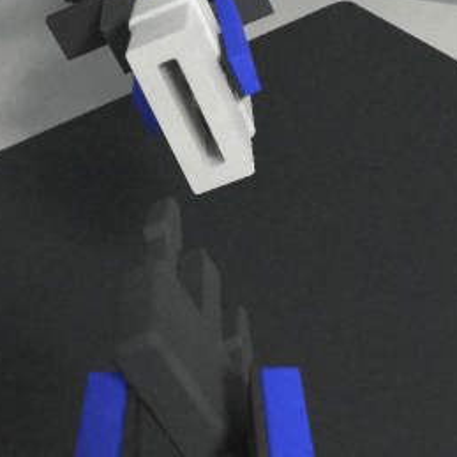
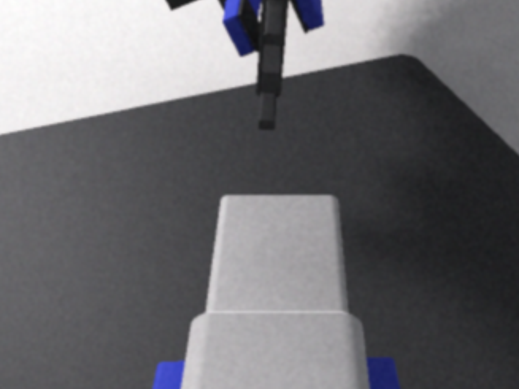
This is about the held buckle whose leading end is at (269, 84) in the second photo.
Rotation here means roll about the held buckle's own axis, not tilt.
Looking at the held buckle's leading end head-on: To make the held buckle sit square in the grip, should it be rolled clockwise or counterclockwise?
Counterclockwise
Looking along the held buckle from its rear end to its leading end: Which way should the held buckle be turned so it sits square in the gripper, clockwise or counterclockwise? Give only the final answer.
Clockwise
